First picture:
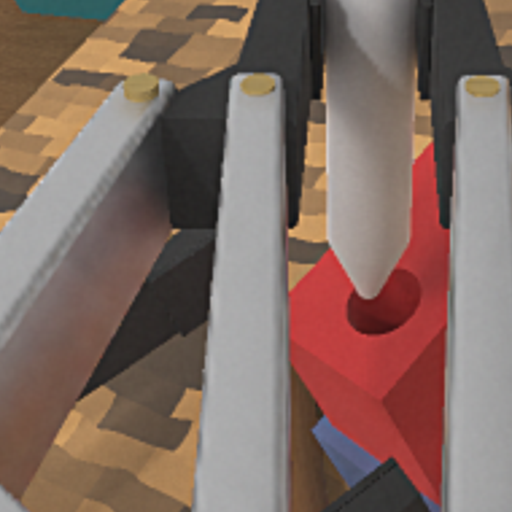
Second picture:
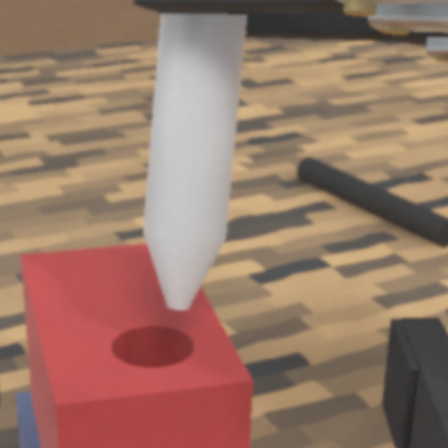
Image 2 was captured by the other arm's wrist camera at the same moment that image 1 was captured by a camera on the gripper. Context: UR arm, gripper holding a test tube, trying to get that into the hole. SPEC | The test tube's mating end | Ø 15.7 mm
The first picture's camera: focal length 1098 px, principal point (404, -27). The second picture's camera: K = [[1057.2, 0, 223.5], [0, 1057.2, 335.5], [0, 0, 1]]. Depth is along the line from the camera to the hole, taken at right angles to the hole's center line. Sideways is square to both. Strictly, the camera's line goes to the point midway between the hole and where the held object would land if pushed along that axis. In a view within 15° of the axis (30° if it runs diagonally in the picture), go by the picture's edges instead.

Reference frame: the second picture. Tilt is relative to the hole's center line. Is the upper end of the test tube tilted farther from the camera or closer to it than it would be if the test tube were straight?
farther
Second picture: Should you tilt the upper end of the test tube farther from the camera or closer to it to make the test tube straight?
closer
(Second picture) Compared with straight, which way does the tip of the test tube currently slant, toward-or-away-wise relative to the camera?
Toward the camera
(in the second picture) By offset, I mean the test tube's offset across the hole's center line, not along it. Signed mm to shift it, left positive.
4.9 mm
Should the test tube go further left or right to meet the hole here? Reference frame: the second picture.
left
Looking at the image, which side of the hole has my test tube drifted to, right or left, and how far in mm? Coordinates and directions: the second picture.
Right, 4.9 mm
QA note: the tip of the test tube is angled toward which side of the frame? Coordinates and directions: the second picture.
Left
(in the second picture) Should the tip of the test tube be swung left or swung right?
It should be swung right.
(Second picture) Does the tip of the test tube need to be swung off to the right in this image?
Yes.
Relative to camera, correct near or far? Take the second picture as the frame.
Far
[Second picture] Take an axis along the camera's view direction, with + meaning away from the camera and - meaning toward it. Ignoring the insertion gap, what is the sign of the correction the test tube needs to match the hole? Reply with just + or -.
+
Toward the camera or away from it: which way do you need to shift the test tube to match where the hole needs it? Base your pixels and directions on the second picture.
Away
